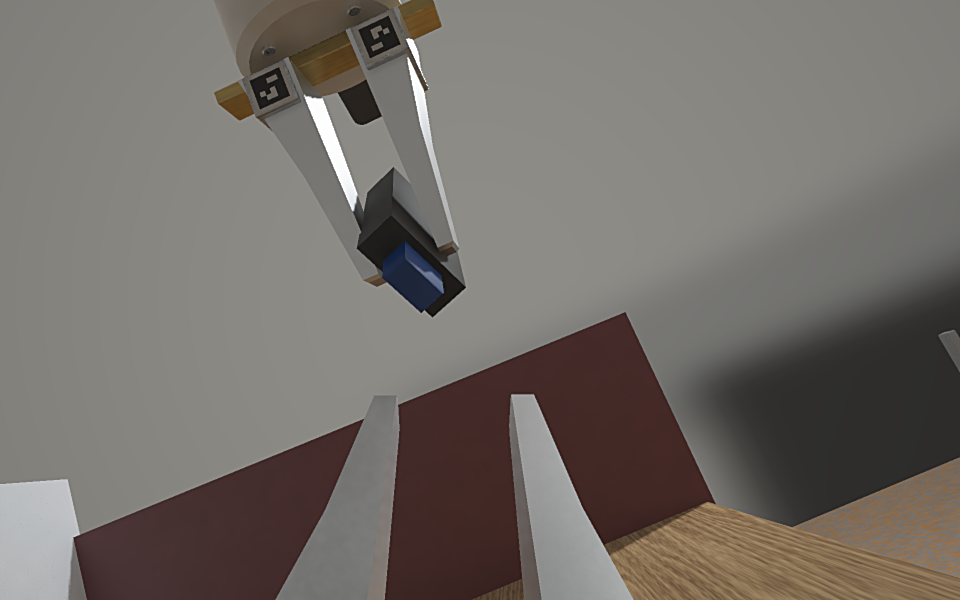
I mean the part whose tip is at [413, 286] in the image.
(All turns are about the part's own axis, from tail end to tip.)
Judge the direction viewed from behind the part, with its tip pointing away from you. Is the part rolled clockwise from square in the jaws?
yes
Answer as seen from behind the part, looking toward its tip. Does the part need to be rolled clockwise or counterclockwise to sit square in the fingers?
counterclockwise
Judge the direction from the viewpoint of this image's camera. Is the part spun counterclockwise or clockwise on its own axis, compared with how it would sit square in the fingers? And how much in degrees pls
20° counterclockwise
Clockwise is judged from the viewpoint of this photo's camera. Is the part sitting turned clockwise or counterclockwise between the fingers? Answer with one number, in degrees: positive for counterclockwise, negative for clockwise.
20
